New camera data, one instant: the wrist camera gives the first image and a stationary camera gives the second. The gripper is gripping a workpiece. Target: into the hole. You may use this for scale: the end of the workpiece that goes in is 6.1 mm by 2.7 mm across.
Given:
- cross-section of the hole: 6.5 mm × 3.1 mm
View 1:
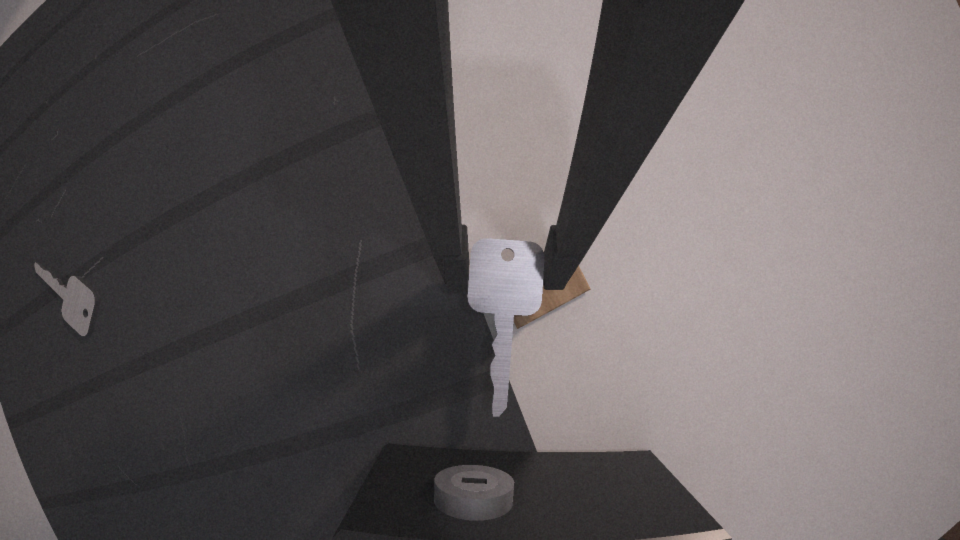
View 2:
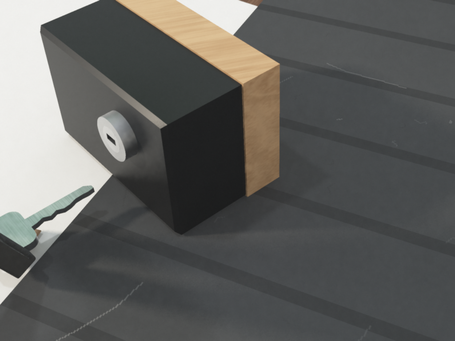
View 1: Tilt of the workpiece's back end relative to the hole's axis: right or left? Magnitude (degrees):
1° right

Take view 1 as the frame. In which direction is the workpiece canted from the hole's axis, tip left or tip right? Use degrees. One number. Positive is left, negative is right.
1

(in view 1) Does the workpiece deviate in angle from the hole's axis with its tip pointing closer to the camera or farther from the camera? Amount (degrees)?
2° closer

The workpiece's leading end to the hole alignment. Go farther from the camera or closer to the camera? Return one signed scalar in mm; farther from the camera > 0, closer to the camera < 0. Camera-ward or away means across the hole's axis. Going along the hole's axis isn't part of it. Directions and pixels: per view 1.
-26
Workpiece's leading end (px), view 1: (495, 415)
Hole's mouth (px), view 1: (474, 480)
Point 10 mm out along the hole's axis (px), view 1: (476, 446)
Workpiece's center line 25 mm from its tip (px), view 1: (501, 334)
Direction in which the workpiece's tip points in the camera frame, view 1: [-0.07, 1.00, -0.04]
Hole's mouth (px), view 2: (111, 139)
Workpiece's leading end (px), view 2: (93, 188)
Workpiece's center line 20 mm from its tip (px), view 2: (52, 211)
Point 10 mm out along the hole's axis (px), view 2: (90, 150)
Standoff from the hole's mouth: 10 mm
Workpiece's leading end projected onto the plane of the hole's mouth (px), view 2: (113, 177)
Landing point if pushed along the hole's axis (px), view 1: (493, 446)

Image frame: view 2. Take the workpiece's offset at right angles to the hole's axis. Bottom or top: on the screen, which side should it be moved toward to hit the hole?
top
